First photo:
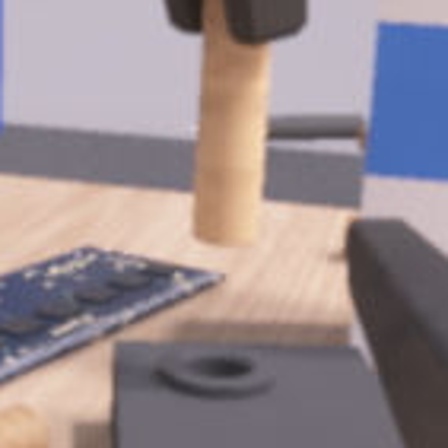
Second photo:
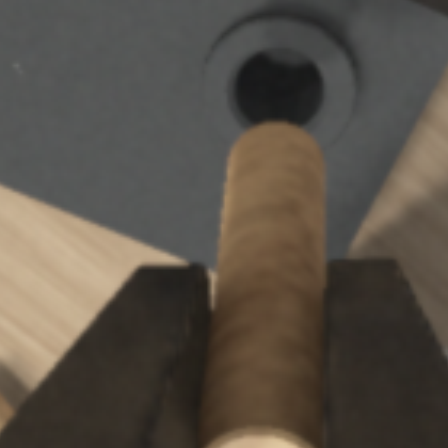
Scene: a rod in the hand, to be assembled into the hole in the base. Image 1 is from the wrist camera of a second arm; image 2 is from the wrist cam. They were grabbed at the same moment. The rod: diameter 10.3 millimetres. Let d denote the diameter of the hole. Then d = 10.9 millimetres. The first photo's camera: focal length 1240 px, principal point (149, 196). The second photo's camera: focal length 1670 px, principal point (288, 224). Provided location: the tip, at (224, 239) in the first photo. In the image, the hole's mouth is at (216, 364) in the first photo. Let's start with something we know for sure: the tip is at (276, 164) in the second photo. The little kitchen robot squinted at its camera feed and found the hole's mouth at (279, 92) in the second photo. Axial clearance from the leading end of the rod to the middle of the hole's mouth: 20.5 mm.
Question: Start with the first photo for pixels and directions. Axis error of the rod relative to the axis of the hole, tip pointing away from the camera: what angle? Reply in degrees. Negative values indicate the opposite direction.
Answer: 0

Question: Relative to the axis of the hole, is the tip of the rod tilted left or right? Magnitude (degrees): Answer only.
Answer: 0°

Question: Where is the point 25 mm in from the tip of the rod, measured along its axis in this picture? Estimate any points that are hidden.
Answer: (234, 79)

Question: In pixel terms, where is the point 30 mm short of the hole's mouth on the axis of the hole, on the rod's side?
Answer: (227, 179)

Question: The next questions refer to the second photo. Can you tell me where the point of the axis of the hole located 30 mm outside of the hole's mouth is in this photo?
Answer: (274, 202)

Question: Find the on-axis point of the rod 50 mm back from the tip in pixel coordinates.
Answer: (263, 422)

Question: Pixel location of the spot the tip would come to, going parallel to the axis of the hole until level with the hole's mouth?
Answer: (279, 93)

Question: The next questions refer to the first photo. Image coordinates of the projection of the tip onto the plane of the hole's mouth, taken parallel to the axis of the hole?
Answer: (216, 363)
